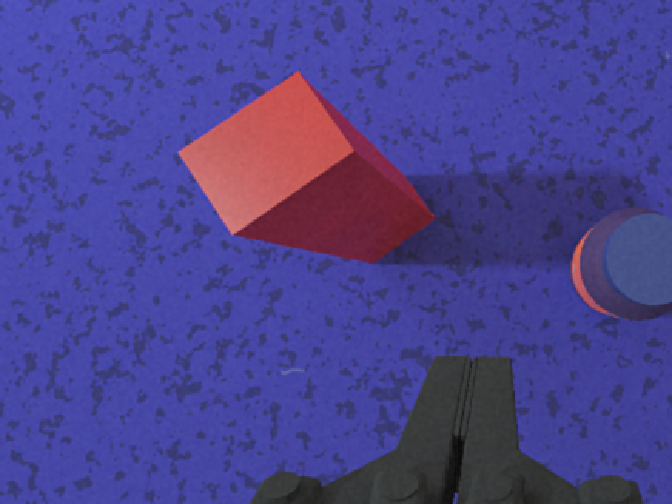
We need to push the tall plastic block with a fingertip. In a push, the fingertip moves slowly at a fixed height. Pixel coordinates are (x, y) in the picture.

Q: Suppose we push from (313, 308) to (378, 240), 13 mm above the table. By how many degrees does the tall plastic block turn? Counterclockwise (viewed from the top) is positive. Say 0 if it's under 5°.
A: 26
